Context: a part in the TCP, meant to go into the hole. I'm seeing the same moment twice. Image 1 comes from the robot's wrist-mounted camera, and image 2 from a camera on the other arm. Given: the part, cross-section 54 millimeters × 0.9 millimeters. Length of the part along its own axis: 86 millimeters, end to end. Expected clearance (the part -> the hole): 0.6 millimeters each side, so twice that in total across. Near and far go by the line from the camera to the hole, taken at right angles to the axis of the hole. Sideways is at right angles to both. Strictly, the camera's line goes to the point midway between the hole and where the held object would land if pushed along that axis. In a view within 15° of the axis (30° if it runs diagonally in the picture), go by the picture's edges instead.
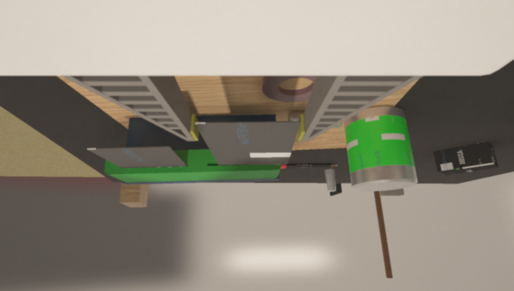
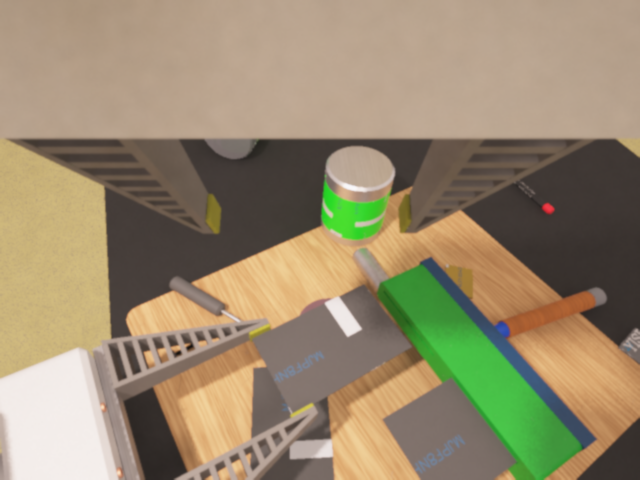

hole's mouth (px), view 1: (240, 163)
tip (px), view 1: (253, 164)
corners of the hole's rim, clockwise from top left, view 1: (207, 163), (273, 161), (274, 164), (207, 165)
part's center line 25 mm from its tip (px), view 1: (251, 155)
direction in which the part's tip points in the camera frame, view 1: [0.03, 0.31, 0.95]
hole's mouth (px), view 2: (407, 321)
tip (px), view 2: (386, 314)
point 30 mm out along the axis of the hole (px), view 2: (370, 340)
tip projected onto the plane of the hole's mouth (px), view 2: (399, 307)
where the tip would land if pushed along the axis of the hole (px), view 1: (253, 167)

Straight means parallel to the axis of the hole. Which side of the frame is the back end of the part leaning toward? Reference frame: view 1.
Left

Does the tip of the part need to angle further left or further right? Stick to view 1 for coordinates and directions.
Further left

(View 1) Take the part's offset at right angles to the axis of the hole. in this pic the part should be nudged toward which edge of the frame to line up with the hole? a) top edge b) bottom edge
a

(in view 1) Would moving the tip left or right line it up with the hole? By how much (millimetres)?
10.1 mm left

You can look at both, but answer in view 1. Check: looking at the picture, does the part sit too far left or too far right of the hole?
Too far right

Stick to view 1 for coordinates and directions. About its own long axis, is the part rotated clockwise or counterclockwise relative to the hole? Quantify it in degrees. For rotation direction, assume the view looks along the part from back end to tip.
1.6° clockwise

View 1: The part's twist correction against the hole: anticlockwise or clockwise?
The twist correction is anticlockwise.

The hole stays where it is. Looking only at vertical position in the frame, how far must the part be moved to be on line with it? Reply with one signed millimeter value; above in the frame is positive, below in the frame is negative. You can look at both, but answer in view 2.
-10.5 mm

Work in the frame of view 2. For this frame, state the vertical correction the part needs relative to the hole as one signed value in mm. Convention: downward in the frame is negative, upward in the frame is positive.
-10.5 mm

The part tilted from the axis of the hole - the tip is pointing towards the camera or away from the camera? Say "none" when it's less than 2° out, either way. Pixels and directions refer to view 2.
none
